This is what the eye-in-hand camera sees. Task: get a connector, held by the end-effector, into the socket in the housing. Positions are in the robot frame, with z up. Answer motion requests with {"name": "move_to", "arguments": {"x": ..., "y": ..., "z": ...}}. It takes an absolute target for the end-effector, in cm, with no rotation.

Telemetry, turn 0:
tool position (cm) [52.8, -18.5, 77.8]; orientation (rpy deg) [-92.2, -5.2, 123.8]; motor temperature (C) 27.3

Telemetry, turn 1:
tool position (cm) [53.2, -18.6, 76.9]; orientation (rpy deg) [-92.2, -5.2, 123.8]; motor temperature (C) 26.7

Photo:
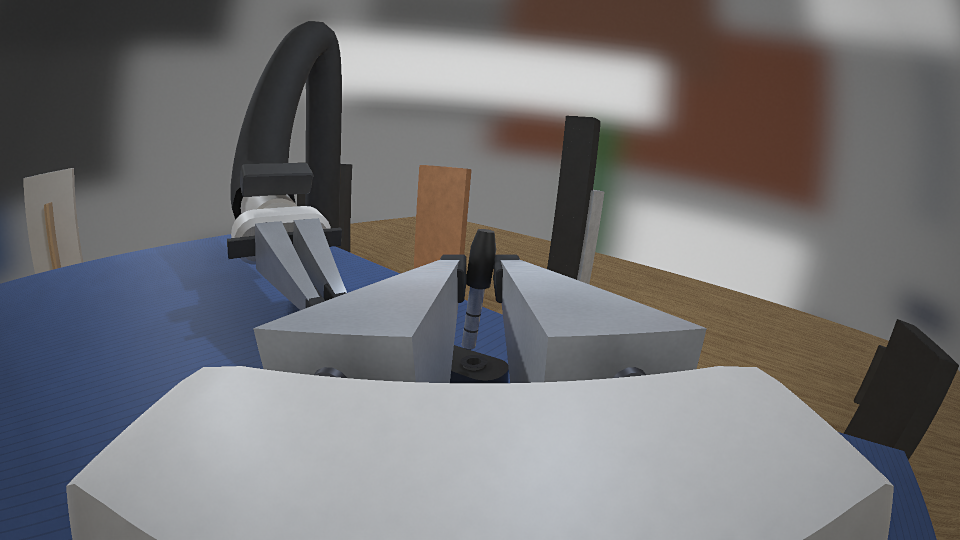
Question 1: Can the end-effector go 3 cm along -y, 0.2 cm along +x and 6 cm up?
{"name": "move_to", "arguments": {"x": 53.4, "y": -21.6, "z": 82.9}}
